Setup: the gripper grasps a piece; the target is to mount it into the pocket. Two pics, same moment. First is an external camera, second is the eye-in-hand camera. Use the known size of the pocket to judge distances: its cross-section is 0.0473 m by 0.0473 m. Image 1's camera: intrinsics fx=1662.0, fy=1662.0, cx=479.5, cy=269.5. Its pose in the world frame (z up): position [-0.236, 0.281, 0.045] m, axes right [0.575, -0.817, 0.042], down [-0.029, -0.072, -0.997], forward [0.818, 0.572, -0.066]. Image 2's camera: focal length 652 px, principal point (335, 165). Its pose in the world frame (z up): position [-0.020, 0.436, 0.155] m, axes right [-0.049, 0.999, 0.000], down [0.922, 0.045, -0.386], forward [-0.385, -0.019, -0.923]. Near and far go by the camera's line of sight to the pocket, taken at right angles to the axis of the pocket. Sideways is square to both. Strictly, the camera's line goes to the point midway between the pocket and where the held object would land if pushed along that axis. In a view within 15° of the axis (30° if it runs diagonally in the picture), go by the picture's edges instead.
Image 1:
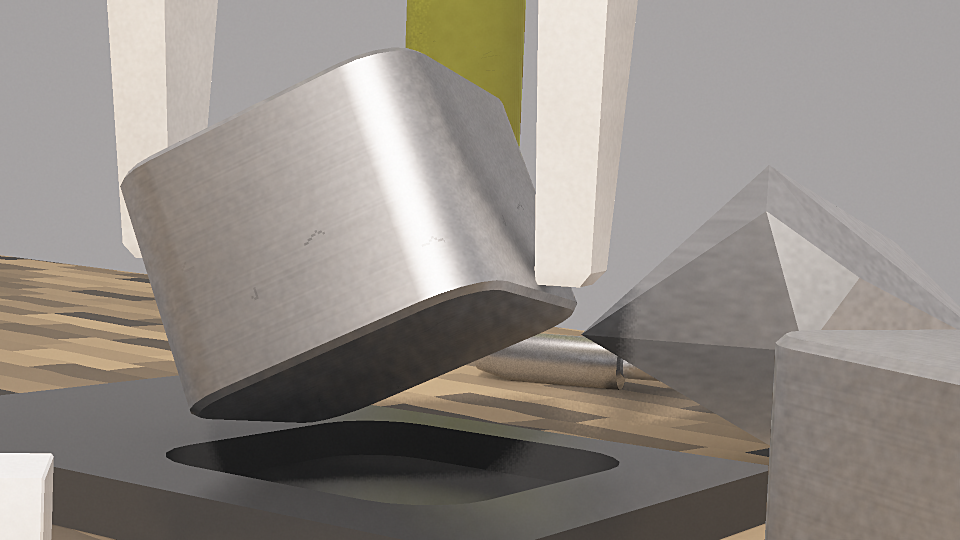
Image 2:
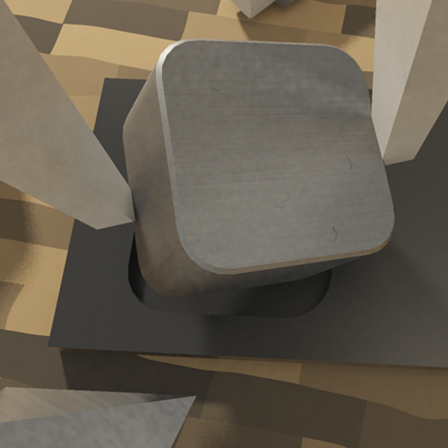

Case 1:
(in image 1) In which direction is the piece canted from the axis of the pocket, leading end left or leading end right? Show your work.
Leading end at (394, 362)
30 mm back along its center line: (321, 149)
If it were straight, that would be at (403, 125)
The difference has a component of 83.2 px left
At about 7.8 px/mm, that's 83.2 / 7.8 = 10.7 mm
Its top leans asin(10.7 / 30) = 21° that way, so its leading end points right
Answer: Right
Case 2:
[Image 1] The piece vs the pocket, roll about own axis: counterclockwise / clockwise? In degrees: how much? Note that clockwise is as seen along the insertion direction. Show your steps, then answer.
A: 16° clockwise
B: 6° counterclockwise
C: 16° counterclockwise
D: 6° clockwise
Across its leading end, its midline runs from (257, 421) to (539, 300)
Matched to the pocket, that would run from (283, 419) to (517, 298)
So it's rolled about 16° counterclockwise
Answer: C
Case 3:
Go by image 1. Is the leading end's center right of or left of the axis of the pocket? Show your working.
Leading end at (394, 362), pocket at (396, 457)
Gap along the axis ≈ 12.3 mm
Pushed straight in, it lands at (390, 458)
Its miss has a component of 5.9 px left
Scale that way ≈ 7.83 px/mm
Offset = 5.9 / 7.83 = 0.8 mm
Answer: Left
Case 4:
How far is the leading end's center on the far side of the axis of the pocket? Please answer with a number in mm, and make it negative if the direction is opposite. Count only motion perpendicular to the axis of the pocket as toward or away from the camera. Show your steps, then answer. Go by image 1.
Image 1: leading end at (394, 362), pocket at (396, 457)
Image 2: leading end at (228, 192), pocket at (235, 215)
Let g be the gap along the axis, d the offset away from image 1's camera, and s the offset to the right in image 1
s ≈ -0.8 mm
In image 1 it looks 12.0 mm out along the axis: 0.98 g + 0.18 d = 12.0
In image 2 it looks 5.3 mm out along the axis: 0.35 g - 0.93 d - 0.15 s = 5.3
Solving: g = 12.4 mm, d = -0.9 mm
Answer: -0.9
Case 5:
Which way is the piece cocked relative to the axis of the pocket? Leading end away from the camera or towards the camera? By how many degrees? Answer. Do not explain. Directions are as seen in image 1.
Towards, 19°
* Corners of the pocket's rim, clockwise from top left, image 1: (130, 454), (368, 415), (648, 459), (434, 513)
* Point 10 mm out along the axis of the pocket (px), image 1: (399, 379)
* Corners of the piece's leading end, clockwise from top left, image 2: (121, 106), (294, 104), (327, 271), (146, 300)
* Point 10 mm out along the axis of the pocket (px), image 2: (229, 201)
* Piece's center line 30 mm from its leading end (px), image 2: (281, 148)
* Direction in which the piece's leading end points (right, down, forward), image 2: [-0.46, 0.30, 0.83]
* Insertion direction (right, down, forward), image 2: [0.00, 0.39, 0.92]
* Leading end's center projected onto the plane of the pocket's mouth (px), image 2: (236, 210)
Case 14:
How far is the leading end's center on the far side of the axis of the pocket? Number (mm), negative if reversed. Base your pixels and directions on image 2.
+1.1
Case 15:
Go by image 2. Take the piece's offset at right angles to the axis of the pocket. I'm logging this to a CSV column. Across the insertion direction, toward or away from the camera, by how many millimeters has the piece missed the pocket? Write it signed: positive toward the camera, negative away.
-1.1
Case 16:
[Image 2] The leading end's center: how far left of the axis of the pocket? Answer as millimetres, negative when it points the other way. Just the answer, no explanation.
-0.6
